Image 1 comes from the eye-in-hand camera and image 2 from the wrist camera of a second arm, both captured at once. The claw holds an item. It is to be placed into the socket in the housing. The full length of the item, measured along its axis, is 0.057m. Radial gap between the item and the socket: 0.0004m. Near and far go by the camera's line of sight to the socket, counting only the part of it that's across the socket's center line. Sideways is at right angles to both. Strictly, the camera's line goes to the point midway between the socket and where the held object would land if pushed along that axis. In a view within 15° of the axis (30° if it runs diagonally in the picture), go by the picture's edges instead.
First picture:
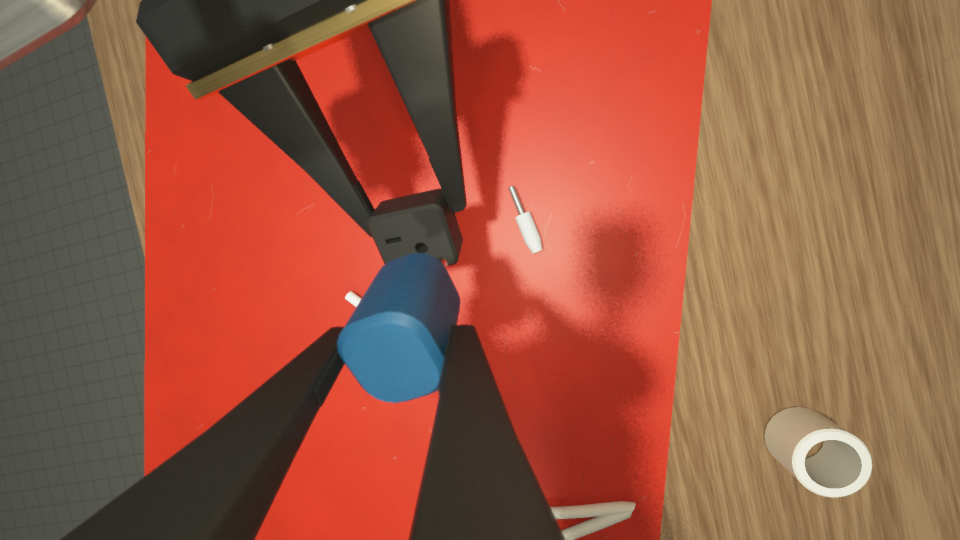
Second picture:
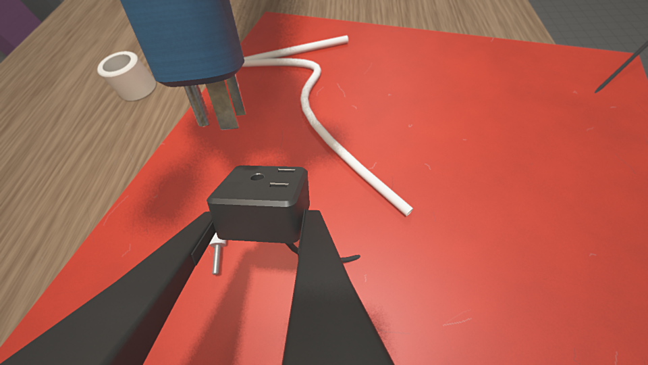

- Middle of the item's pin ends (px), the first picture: [427, 268]
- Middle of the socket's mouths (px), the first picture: [408, 251]
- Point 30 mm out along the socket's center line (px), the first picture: [391, 289]
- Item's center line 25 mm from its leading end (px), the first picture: [415, 301]
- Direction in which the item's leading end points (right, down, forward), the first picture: [0.03, -0.45, 0.89]
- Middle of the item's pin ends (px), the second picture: [221, 123]
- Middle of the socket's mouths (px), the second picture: [270, 177]
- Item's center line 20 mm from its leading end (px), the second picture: [202, 66]
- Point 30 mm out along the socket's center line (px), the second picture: [259, 105]
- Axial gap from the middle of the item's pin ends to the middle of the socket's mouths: 24.2 mm
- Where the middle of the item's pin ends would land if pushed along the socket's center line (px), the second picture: [233, 179]
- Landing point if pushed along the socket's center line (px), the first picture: [438, 239]
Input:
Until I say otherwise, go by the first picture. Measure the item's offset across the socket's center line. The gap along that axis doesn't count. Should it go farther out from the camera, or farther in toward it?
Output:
Farther out from the camera, 11.6 mm.
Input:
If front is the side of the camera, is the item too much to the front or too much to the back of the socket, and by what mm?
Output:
Too much to the front, 11.6 mm.
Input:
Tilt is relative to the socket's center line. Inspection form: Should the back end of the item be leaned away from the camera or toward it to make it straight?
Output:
The back end should be leaned 6.2° away from the camera.
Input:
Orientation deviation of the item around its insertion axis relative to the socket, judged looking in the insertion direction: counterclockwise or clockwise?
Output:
counterclockwise
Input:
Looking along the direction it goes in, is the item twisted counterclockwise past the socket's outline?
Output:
Yes.
